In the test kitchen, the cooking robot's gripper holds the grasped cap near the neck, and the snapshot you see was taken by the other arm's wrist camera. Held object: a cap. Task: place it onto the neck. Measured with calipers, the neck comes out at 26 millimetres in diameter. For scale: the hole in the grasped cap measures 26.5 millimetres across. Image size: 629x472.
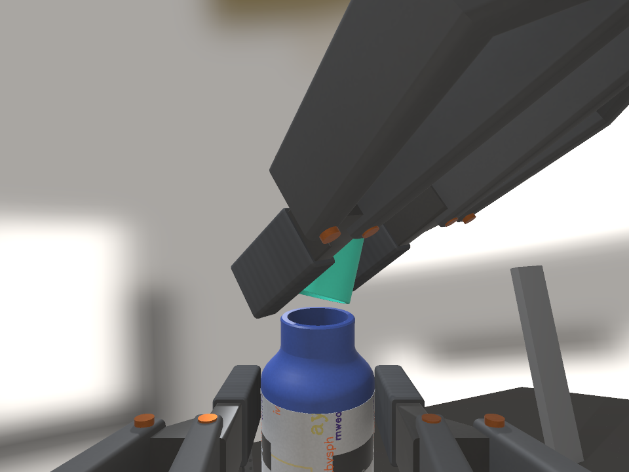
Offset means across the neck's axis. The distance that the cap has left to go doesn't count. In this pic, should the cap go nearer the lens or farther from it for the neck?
Farther
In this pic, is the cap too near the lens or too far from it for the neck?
Too near
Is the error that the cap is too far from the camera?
No
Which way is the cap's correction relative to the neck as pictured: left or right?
Right
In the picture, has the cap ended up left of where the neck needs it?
Yes
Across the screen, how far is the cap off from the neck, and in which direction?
3.5 mm to the left
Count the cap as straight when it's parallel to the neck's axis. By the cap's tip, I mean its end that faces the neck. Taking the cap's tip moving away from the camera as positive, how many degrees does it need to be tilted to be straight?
16°
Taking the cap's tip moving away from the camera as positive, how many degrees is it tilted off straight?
-16°
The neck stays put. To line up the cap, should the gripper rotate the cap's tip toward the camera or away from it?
Rotate the tip 16° away from the camera.
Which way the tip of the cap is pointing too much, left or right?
It points too much to the left.
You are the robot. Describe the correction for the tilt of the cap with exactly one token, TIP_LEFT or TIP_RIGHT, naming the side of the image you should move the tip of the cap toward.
TIP_RIGHT
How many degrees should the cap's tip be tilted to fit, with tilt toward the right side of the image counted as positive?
13°
